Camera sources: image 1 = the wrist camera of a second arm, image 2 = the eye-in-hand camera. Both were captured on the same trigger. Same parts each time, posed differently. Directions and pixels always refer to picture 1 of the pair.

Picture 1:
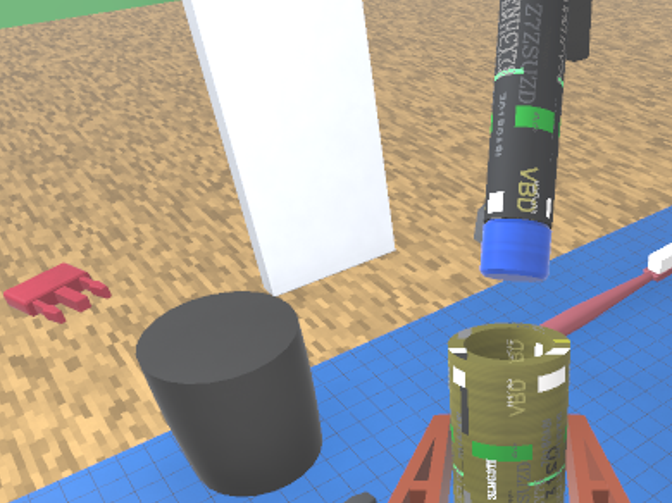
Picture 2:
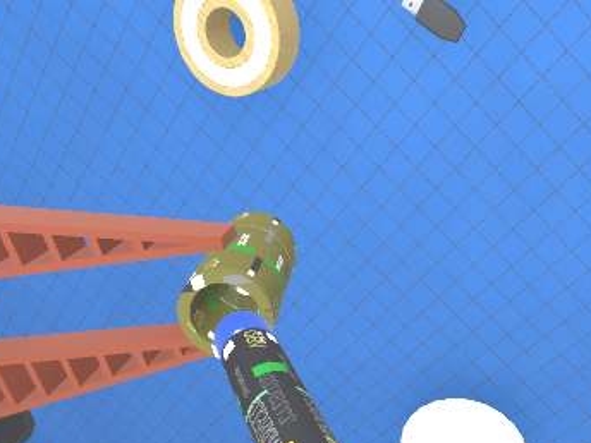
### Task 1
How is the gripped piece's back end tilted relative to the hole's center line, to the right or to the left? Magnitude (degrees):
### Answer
4° right

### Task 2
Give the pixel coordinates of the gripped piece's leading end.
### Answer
(513, 278)

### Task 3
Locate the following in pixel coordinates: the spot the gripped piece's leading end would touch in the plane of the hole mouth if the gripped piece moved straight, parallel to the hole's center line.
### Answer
(513, 332)

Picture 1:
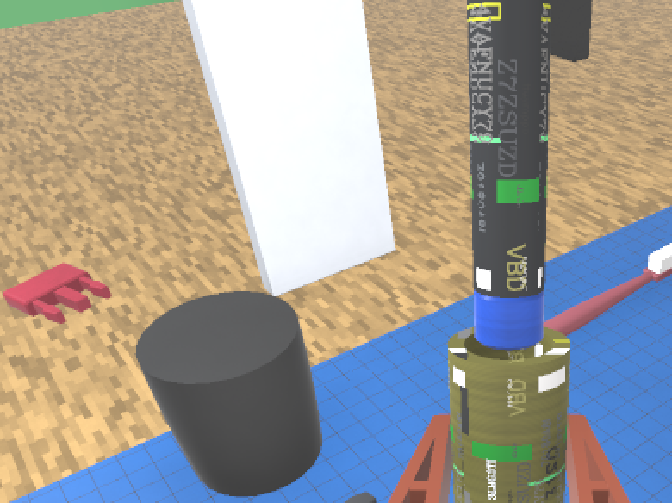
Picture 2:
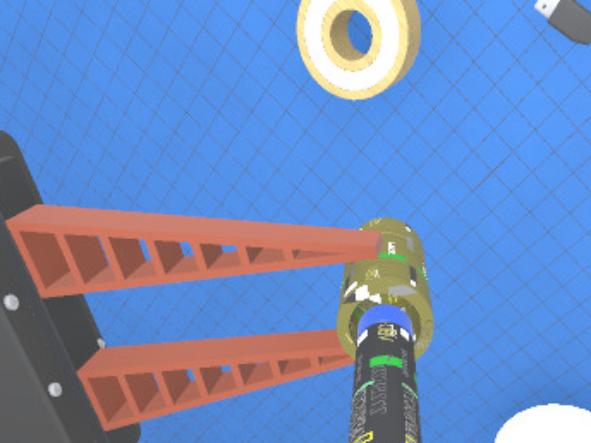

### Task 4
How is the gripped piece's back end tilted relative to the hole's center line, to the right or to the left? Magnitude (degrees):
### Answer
0°

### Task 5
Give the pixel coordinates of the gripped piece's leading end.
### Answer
(509, 339)

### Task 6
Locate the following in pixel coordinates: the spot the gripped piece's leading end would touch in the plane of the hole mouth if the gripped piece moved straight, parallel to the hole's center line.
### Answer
(509, 342)

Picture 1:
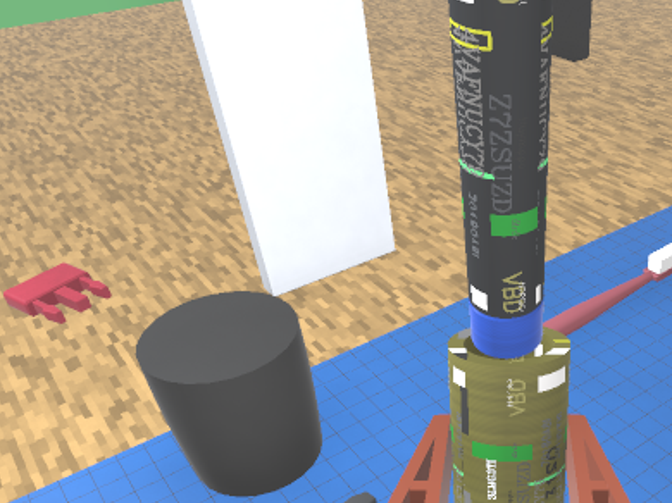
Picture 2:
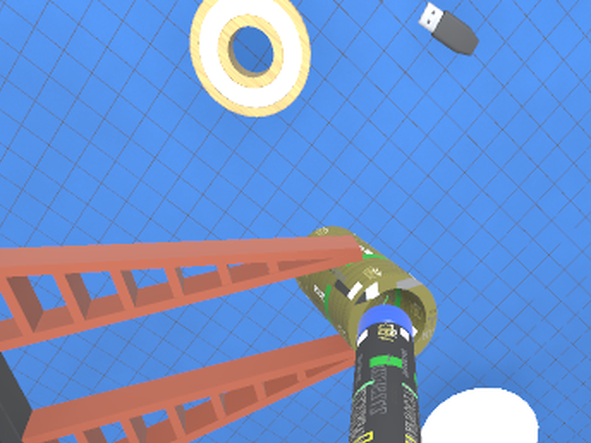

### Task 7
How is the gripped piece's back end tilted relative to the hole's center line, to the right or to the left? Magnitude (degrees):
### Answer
1° left

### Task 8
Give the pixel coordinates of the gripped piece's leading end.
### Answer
(506, 337)

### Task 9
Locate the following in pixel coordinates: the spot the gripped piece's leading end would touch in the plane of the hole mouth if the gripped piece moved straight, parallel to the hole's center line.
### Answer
(506, 348)
